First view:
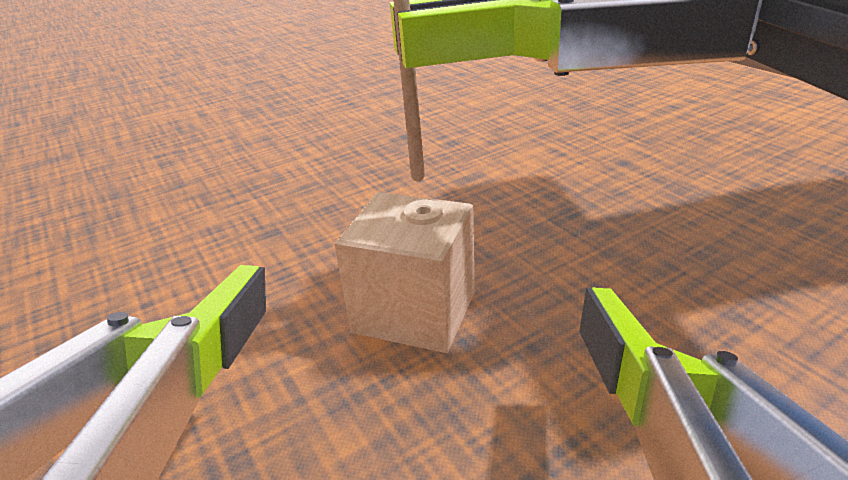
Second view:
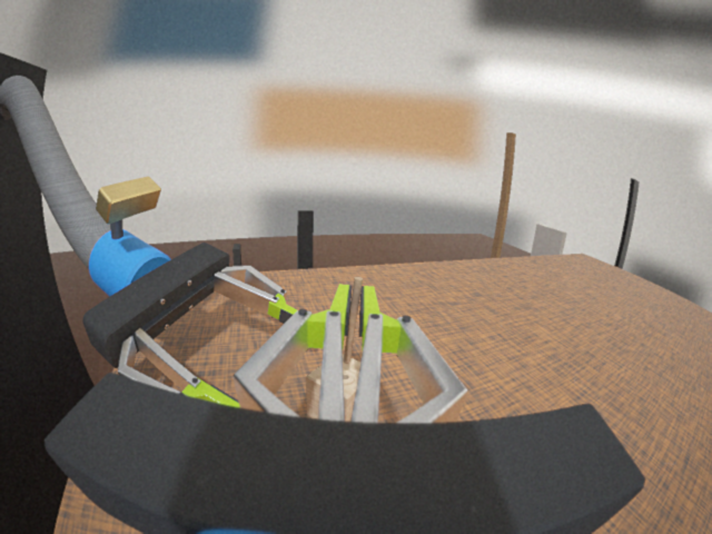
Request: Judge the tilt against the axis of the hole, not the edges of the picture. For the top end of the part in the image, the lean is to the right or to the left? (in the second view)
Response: right

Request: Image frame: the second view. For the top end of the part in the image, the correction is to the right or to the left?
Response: left

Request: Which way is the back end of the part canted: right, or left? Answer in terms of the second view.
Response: It's canted right.

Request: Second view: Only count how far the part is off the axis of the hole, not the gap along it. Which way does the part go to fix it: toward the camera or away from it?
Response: Toward the camera, 0.9 mm.

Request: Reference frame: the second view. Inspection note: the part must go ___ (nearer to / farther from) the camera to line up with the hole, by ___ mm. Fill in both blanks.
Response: Nearer to, 0.9 mm
